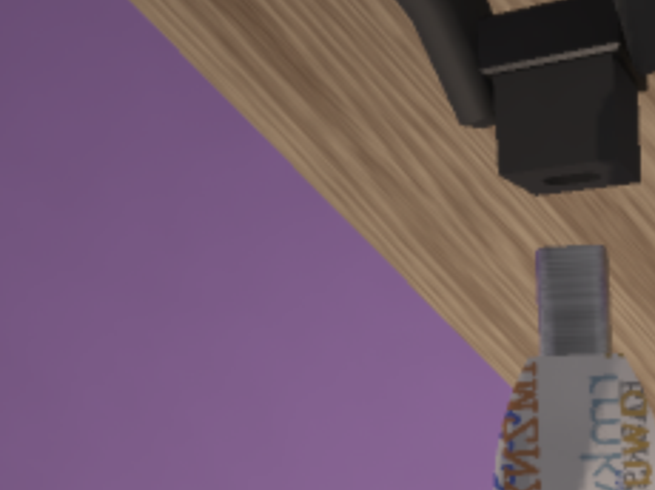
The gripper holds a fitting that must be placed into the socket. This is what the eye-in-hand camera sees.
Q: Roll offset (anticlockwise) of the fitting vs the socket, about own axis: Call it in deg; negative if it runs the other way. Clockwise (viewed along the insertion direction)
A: -19

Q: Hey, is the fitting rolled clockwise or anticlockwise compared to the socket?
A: Clockwise

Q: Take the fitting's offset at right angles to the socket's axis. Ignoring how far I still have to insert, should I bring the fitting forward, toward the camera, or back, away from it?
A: I should bring it back.

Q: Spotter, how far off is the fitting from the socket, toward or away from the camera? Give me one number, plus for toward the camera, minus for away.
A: +21.8 mm
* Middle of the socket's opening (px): (572, 179)
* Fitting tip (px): (571, 248)
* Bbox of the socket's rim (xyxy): [543, 172, 601, 185]
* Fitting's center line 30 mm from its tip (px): (581, 468)
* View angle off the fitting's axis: 81 degrees

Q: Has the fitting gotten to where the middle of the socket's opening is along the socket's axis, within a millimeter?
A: No
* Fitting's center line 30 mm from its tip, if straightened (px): (581, 469)
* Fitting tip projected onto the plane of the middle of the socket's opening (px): (566, 134)
